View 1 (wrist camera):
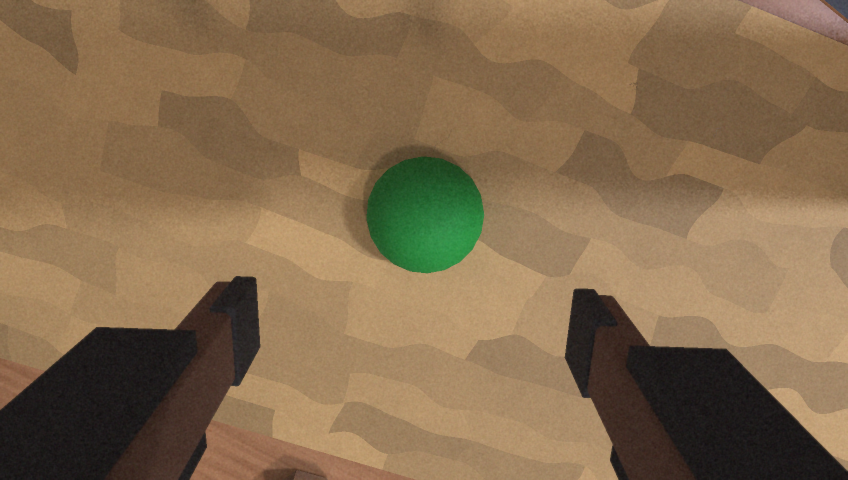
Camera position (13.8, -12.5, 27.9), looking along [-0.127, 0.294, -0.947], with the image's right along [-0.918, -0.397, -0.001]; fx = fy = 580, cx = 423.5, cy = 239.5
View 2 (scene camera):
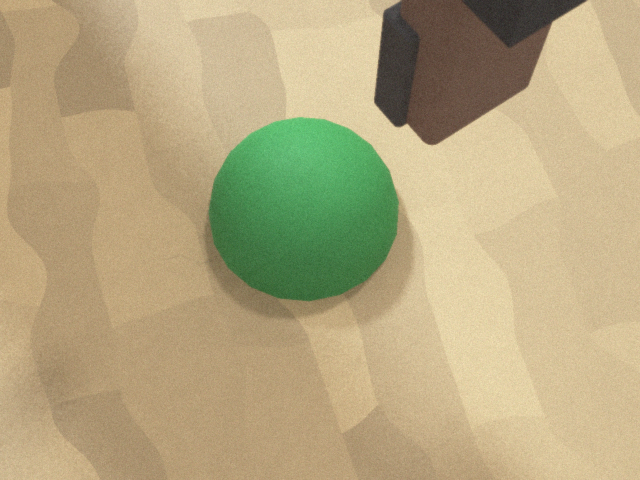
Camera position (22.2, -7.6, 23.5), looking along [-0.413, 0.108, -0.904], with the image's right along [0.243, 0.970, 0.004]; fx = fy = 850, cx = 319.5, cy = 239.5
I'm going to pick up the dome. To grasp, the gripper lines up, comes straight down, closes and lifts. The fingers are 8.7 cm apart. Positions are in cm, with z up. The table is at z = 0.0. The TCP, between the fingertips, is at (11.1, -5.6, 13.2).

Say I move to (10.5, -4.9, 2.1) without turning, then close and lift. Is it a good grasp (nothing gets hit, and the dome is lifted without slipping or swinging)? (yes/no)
no

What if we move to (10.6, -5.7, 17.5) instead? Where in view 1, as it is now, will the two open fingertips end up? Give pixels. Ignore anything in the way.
(225, 408) and (636, 422)

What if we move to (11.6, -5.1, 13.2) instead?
(236, 324) and (544, 334)

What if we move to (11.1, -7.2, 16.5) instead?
(241, 318) and (637, 332)

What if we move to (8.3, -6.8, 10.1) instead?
(376, 273) and (638, 282)

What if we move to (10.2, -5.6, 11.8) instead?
(299, 303) and (583, 313)

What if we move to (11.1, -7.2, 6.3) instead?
(319, 201) and (545, 209)

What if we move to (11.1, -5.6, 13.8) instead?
(252, 323) and (574, 334)

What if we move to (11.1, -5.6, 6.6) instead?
(304, 238) and (528, 246)
